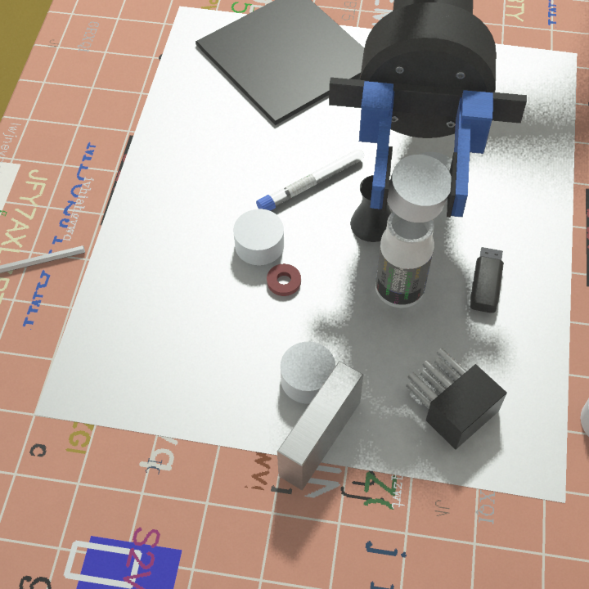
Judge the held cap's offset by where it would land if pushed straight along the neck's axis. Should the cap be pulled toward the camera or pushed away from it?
pushed
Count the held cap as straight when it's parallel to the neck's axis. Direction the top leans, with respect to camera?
Toward the camera.
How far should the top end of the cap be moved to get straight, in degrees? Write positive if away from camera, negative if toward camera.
+4.5°
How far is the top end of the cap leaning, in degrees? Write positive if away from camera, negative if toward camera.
-4.5°
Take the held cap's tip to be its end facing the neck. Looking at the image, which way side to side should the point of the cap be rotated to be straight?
Right
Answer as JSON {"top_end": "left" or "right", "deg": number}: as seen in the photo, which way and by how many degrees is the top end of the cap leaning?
{"top_end": "right", "deg": 6.3}
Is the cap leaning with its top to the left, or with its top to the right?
Top to the right
